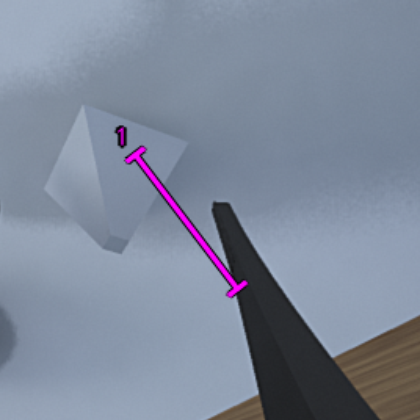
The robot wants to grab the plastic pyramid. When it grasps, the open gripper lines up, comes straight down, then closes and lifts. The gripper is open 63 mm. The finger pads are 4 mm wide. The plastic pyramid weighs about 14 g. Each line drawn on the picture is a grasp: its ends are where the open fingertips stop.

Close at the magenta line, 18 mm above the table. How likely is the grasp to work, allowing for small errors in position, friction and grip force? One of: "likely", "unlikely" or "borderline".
unlikely
